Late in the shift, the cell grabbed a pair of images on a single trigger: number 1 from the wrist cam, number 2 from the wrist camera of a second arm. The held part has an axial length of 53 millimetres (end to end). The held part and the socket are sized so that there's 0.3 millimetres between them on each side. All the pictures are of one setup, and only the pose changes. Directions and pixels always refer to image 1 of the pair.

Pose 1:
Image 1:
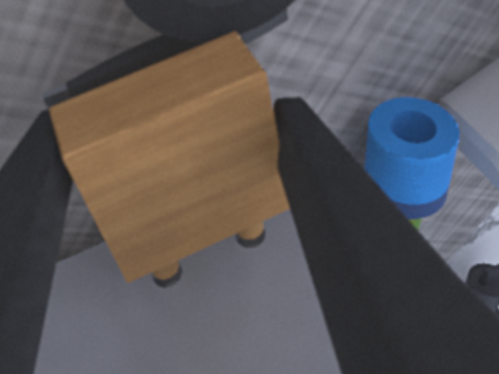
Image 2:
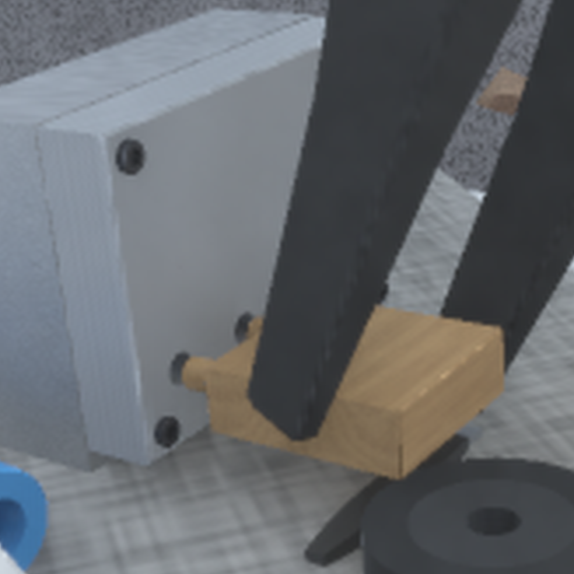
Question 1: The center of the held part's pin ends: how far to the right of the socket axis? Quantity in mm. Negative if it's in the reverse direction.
0.2
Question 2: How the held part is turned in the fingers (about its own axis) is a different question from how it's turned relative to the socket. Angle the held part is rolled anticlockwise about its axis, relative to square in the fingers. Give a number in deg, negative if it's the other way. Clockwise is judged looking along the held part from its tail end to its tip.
17.5
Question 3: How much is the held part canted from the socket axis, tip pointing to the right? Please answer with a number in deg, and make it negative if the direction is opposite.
-0.1
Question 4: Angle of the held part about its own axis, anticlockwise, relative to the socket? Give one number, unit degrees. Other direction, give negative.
0.0
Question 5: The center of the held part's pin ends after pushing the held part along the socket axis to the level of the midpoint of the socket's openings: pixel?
(210, 253)
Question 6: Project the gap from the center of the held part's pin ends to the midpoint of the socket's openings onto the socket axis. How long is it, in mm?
2.6 mm

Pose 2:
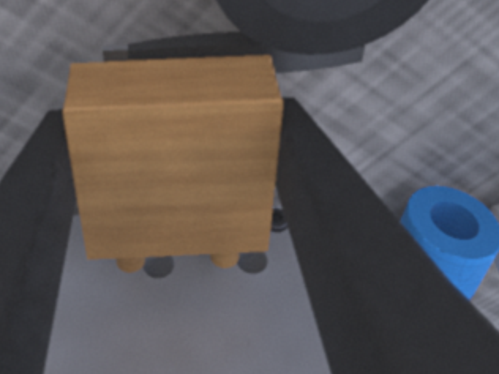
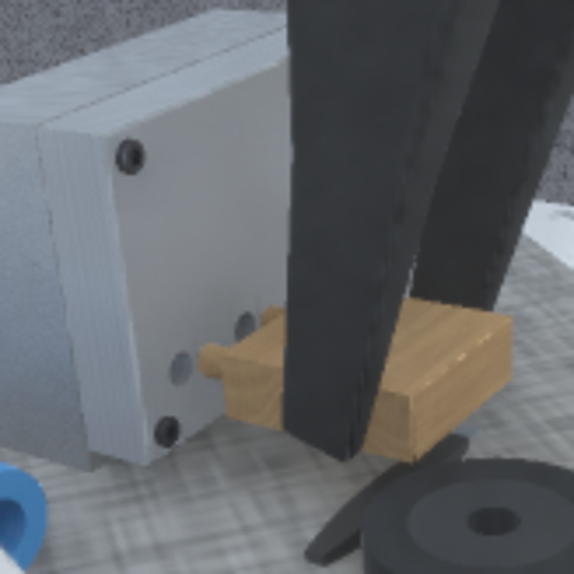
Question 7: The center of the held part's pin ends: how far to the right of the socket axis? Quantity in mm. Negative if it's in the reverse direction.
-6.4
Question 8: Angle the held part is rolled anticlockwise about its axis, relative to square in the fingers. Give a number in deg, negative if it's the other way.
0.0
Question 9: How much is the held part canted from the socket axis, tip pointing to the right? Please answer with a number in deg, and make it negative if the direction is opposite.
0.0
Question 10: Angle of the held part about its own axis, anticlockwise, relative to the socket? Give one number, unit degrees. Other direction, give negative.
0.0
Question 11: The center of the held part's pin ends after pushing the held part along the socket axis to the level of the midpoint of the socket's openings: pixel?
(177, 262)
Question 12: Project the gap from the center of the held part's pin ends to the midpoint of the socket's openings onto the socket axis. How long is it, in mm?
1.2 mm

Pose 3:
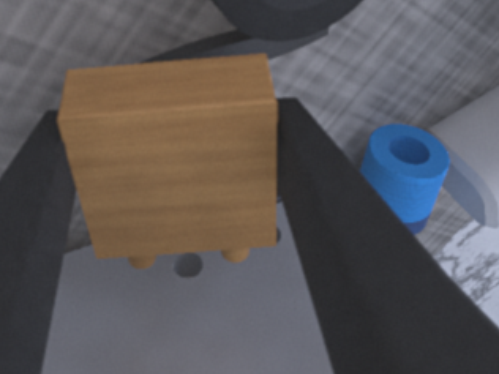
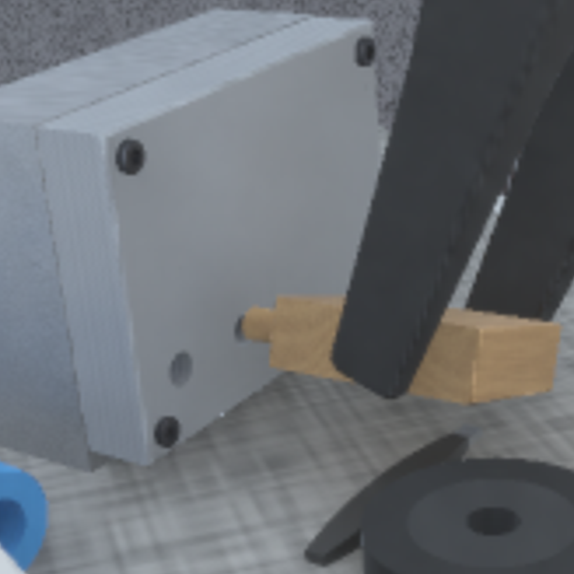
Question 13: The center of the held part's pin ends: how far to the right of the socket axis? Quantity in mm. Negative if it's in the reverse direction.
-9.4
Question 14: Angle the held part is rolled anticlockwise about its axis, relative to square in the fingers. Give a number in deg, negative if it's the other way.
-1.2
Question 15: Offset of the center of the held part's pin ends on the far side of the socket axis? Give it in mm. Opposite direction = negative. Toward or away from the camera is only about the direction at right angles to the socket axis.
-7.1
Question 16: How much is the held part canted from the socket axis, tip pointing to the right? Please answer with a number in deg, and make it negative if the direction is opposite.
2.4
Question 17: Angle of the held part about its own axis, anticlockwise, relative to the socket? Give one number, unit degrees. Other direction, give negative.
-20.9
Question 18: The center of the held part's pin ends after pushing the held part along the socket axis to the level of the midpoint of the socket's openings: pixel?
(189, 275)
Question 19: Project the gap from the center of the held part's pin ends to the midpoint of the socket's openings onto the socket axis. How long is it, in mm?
8.3 mm

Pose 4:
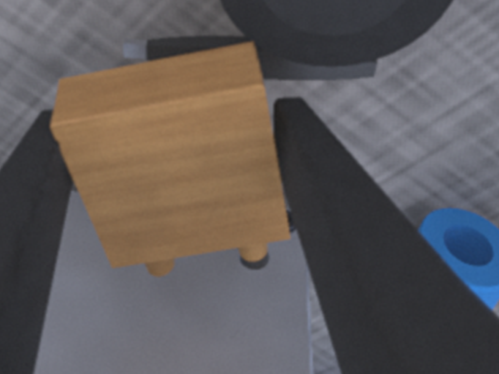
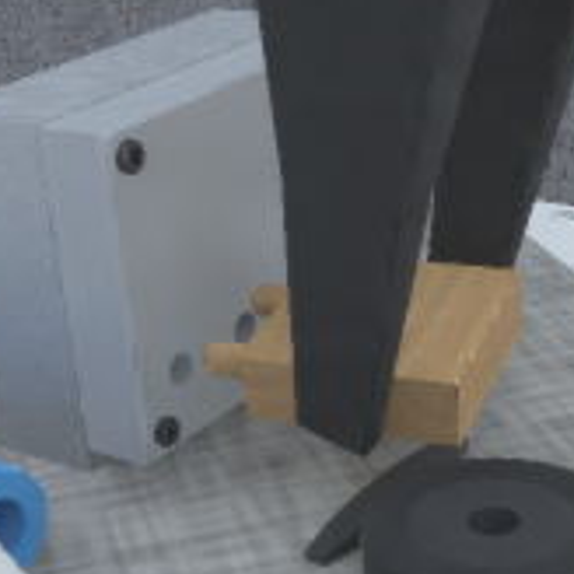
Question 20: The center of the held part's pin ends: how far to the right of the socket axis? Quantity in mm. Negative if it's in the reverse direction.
-0.5
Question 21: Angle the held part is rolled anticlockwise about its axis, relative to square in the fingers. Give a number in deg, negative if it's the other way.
-0.1
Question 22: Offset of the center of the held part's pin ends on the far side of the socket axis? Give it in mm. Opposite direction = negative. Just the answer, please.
-5.7
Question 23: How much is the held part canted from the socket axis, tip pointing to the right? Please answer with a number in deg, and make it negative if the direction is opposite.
9.9
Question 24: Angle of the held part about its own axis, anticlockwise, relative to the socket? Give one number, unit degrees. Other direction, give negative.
9.5
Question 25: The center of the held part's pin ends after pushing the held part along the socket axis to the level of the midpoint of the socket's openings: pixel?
(207, 273)
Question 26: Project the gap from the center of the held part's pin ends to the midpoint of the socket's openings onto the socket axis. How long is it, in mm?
6.2 mm
